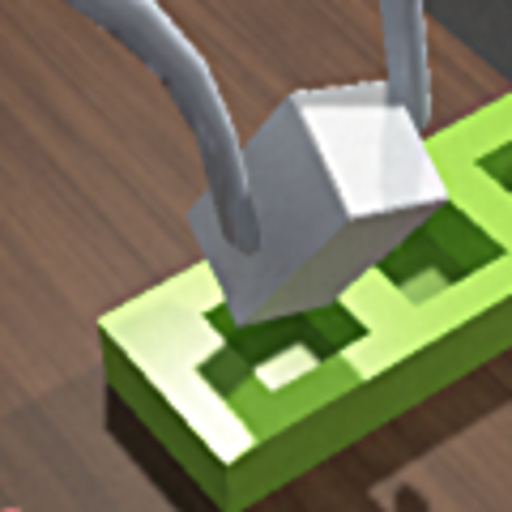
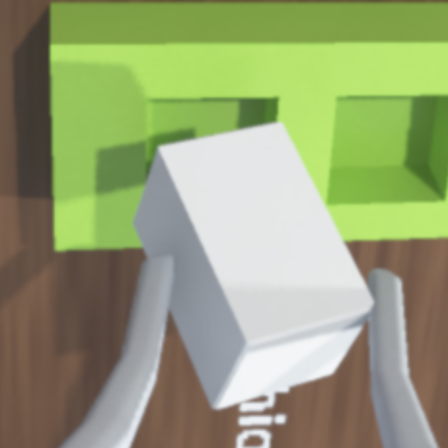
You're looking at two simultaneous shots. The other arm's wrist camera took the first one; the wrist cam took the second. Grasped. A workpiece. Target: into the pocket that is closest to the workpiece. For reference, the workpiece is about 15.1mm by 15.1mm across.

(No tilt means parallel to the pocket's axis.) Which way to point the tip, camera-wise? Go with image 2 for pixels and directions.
Away from the camera.
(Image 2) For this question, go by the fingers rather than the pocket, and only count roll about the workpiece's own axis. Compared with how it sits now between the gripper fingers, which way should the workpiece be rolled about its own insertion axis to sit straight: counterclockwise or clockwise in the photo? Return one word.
counterclockwise
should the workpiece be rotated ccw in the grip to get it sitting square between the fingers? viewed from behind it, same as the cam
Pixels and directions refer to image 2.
yes
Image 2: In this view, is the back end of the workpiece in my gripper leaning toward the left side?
No
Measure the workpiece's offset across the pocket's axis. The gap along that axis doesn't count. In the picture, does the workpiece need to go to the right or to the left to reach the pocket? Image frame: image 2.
It needs to go to the right.
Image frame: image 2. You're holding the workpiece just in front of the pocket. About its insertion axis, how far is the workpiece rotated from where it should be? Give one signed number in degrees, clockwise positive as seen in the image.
+5°
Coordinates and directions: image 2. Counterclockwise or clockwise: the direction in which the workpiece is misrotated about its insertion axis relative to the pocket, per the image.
clockwise
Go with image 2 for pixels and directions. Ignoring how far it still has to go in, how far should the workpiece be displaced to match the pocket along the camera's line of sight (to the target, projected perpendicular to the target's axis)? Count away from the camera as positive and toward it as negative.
+3.7 mm
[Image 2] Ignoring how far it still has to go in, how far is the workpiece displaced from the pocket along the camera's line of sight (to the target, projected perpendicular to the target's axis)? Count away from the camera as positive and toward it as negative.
-3.7 mm
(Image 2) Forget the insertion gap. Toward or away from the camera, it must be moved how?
Away from the camera
